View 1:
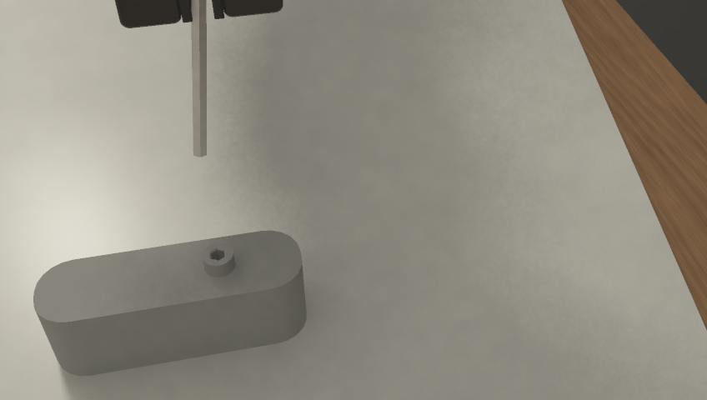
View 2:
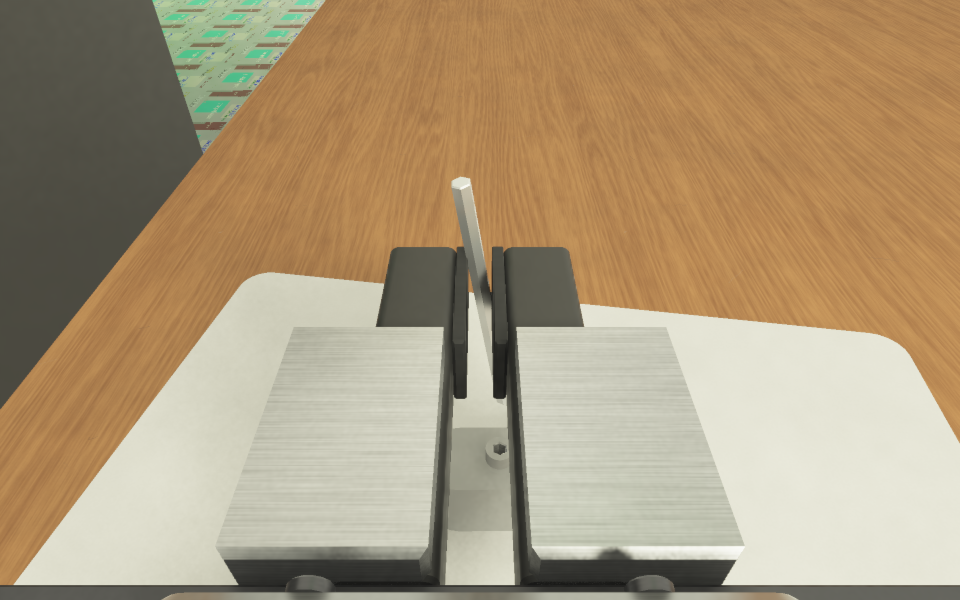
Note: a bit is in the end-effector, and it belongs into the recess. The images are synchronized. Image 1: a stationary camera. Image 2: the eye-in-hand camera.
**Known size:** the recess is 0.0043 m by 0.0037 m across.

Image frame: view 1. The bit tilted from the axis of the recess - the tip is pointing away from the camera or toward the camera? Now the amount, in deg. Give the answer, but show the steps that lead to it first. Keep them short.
Tip at (200, 153)
30 mm back along its center line: (199, 46)
If it were straight, that would be at (181, 54)
The difference has a component of 7.0 px away from the camera
At about 2.28 px/mm, that's 7.0 / 2.28 = 3.1 mm
Its rear end leans asin(3.1 / 30) = 6° that way, so its tip points toward the camera
Final answer: toward, 6 deg
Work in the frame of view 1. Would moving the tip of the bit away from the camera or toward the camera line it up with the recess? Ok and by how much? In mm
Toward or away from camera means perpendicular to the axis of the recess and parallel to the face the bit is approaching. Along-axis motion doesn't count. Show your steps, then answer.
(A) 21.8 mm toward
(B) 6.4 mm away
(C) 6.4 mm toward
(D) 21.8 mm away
View 1: tip at (200, 153), recess at (217, 254)
View 2: tip at (503, 399), recess at (499, 448)
Let g be the gap along the axis, d the offset away from view 1's camera, and s the offset to the right in view 1
s ≈ 0.3 mm
In view 1 it looks 26.3 mm out along the axis: 0.7 g + 0.72 d = 26.3
In view 2 it looks 12.8 mm out along the axis: 0.58 g - 0.81 d - 0.1 s = 12.8
Solving: g = 31.0 mm, d = 6.4 mm
Final answer: C
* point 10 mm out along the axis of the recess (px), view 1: (213, 228)
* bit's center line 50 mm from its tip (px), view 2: (476, 263)
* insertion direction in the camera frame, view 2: [0.00, 0.76, 0.64]
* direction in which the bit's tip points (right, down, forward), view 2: [0.14, 0.68, 0.72]
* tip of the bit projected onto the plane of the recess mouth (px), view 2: (500, 466)
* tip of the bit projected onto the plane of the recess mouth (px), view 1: (215, 238)
